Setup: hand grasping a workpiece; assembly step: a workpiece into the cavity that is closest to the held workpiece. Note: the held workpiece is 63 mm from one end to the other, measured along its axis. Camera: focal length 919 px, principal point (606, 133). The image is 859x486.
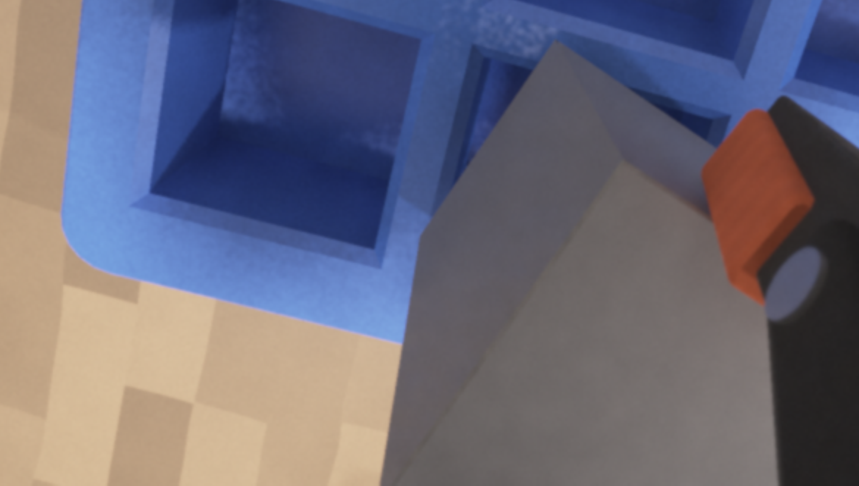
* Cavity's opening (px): (568, 199)
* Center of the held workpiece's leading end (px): (585, 200)
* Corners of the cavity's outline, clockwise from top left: (482, 59), (714, 123), (645, 324), (430, 270)
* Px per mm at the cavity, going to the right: 6.5
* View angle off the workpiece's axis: 20°
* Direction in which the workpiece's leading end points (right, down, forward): [-0.14, -0.25, 0.96]
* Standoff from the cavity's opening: 0.4 cm
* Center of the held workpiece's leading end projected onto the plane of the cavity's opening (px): (585, 190)
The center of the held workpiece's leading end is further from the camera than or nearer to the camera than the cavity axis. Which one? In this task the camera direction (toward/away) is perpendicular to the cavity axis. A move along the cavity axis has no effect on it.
Nearer
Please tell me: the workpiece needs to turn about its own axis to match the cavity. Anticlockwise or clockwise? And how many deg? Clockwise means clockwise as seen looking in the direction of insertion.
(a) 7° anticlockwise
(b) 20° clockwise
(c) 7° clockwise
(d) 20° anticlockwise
d
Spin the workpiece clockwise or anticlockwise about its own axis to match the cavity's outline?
Anticlockwise
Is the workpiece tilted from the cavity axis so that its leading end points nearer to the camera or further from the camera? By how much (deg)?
Further, 5°
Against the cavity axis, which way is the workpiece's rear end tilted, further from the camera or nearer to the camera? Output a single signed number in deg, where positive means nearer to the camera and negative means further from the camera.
5
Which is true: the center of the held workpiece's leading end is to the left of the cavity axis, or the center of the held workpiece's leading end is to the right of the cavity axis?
Right
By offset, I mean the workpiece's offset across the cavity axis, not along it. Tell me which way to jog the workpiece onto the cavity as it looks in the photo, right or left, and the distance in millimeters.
Left, 3 millimeters
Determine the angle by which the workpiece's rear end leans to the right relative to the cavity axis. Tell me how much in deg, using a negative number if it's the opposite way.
7
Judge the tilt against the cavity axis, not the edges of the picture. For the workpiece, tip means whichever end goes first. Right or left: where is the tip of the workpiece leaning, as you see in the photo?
left
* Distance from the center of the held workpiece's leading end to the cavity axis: 0.3 cm
